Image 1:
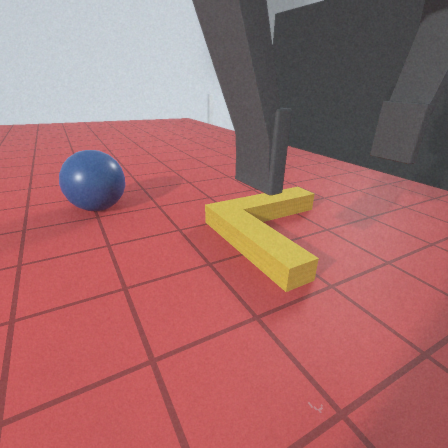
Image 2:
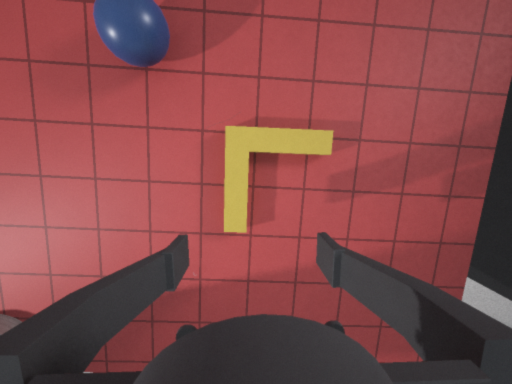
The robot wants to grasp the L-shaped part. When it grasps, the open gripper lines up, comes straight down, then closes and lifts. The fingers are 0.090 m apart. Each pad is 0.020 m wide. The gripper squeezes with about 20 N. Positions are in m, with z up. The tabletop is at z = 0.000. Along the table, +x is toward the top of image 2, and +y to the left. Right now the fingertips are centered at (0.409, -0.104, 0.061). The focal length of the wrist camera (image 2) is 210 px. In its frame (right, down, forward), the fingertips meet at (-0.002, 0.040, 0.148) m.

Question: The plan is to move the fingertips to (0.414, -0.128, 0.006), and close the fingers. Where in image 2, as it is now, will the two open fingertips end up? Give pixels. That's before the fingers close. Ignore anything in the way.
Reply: (230, 219) and (322, 218)

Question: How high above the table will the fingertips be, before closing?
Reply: 0.006 m

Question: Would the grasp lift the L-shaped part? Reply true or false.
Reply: false

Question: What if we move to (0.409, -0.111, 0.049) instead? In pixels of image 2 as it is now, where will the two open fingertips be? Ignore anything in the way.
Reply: (202, 243) and (319, 241)

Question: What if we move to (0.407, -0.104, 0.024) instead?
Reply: (200, 233) and (302, 232)
